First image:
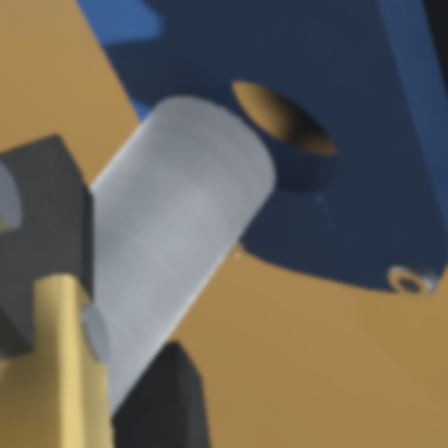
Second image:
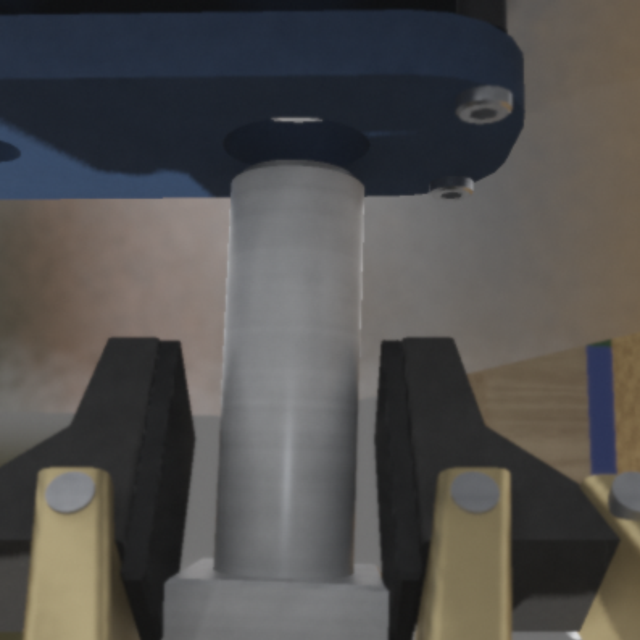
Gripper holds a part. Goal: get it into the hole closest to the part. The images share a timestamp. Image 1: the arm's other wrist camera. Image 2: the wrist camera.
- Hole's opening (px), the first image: (269, 140)
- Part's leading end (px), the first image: (216, 144)
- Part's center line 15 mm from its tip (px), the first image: (144, 239)
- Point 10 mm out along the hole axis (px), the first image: (223, 206)
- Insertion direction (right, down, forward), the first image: [0.55, -0.74, 0.39]
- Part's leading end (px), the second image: (298, 179)
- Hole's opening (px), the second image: (296, 146)
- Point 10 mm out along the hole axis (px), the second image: (296, 232)
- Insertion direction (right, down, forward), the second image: [0.00, -0.99, 0.13]
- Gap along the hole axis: 2 mm
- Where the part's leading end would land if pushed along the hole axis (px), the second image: (298, 164)
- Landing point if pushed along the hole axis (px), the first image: (224, 133)
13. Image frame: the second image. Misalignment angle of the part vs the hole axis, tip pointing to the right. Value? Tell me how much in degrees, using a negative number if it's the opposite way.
1.9
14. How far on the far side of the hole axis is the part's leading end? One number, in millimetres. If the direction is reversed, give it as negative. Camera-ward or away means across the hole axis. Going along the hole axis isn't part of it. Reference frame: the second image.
6
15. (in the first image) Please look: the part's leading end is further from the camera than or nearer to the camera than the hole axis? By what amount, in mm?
4 mm further
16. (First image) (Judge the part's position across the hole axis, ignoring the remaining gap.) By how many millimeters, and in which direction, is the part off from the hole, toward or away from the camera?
4 mm away from the camera
